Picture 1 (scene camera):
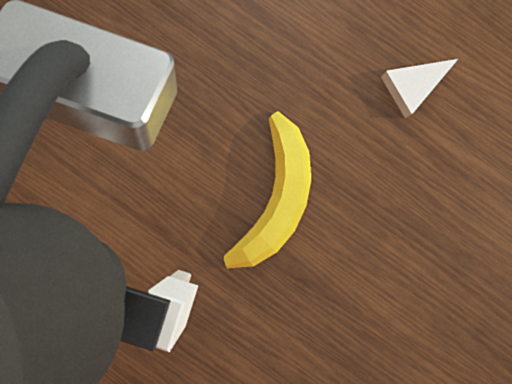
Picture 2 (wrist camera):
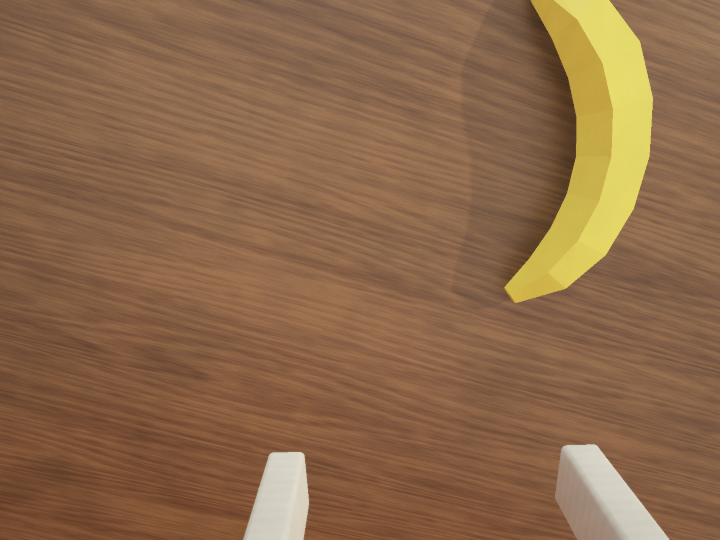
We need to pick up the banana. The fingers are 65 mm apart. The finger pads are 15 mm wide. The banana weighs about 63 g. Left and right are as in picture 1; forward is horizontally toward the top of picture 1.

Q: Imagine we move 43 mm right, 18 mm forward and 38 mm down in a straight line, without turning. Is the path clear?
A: Yes
